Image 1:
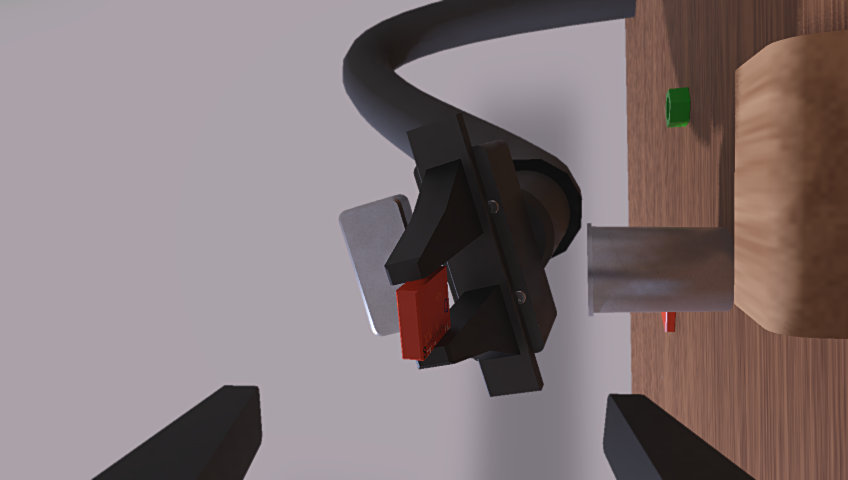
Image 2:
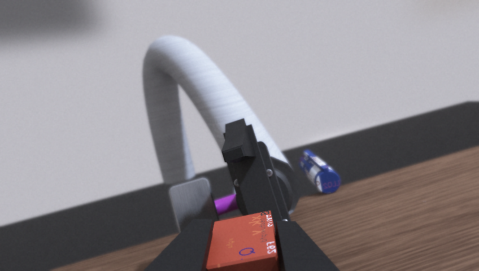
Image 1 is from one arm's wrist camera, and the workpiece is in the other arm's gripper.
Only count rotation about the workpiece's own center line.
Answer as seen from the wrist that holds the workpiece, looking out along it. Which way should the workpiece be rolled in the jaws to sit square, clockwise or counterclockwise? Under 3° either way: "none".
clockwise
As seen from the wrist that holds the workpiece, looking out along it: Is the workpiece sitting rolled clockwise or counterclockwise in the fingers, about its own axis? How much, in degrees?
14° counterclockwise
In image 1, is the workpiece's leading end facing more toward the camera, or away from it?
toward
